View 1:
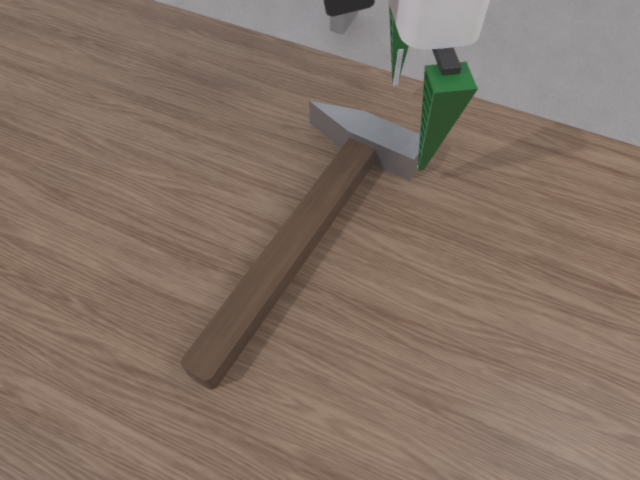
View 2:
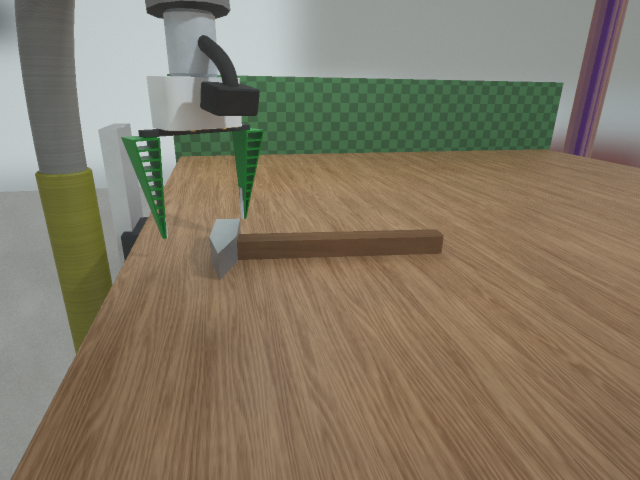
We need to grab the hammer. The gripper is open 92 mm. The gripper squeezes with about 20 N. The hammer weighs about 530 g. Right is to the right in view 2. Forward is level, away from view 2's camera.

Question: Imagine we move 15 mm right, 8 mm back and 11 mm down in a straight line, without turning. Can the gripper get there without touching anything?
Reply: Yes
